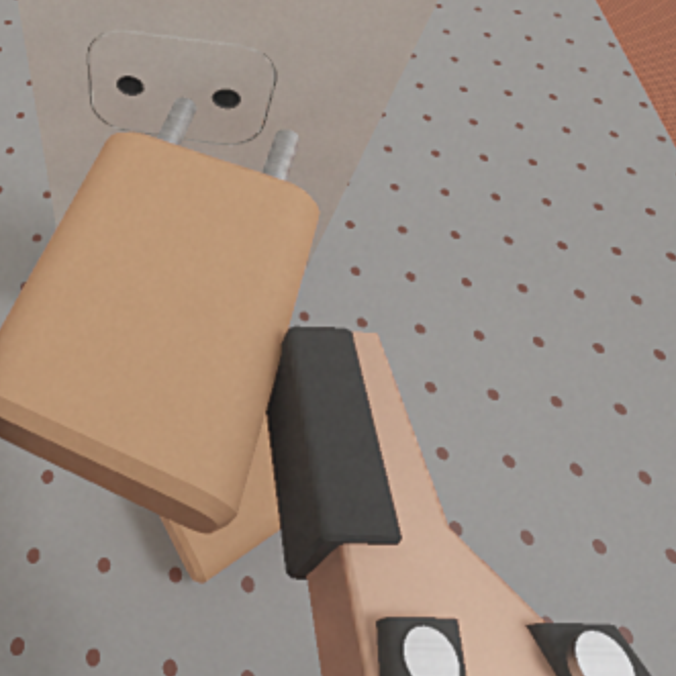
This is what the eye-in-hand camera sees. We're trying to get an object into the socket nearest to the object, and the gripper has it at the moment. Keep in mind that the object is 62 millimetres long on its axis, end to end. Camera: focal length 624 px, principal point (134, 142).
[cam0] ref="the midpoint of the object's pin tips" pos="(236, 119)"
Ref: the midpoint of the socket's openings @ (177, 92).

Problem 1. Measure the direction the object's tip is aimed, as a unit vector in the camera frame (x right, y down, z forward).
[0.39, -0.73, 0.56]
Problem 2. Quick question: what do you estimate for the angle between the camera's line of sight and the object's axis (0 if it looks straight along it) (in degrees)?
49.9 degrees
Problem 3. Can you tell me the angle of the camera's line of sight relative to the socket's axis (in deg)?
46.9 degrees
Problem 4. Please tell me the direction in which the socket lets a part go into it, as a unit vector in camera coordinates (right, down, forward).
[0.17, -0.77, 0.61]
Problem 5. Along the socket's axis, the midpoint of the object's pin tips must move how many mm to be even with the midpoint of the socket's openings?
9 mm
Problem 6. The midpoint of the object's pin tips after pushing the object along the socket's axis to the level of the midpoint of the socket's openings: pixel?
(239, 84)
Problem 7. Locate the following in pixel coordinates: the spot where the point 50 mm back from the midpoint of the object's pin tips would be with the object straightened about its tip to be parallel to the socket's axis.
(208, 406)
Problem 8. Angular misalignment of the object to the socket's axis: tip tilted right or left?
right
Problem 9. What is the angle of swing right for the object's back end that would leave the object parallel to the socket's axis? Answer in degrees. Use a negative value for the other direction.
12.7
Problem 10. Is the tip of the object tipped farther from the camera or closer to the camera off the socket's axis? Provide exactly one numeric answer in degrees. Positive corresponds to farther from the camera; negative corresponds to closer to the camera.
-0.9
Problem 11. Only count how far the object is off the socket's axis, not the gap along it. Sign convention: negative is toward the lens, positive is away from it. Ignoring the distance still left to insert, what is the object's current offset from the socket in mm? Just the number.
-4
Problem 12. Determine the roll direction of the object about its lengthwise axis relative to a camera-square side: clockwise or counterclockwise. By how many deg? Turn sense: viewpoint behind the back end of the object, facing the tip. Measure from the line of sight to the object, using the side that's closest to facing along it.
counterclockwise, 6.8 degrees
